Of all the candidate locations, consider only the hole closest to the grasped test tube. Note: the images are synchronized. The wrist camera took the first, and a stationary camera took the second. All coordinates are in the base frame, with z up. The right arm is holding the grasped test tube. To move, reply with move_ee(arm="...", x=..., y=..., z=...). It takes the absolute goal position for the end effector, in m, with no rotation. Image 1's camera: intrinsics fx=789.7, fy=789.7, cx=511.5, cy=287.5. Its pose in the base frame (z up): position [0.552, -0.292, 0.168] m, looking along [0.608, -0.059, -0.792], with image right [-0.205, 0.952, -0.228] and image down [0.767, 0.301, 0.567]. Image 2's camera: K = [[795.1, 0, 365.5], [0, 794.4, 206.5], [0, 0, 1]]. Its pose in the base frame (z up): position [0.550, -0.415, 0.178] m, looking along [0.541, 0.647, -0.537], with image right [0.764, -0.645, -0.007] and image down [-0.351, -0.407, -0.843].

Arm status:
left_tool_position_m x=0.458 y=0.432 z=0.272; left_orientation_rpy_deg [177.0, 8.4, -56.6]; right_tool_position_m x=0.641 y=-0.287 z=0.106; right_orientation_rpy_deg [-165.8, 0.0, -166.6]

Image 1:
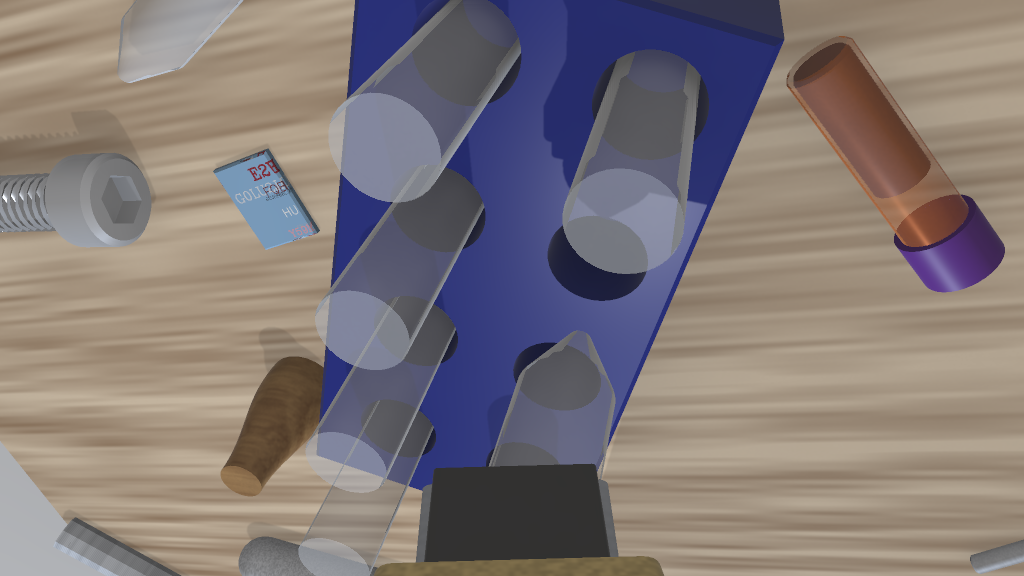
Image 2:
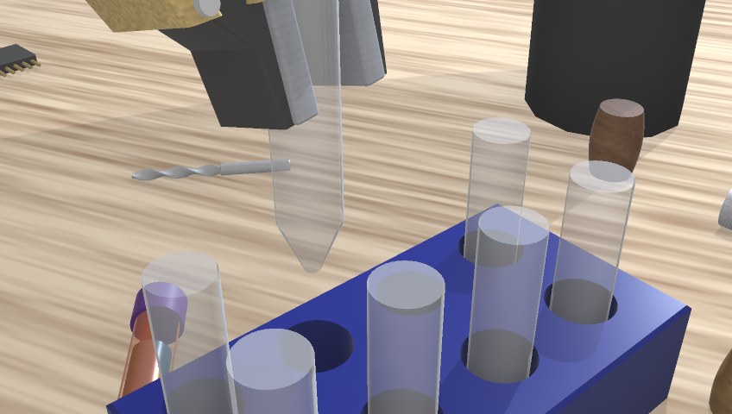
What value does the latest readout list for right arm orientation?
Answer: [-165.8, 0.0, -166.6]

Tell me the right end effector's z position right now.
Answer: 0.106 m
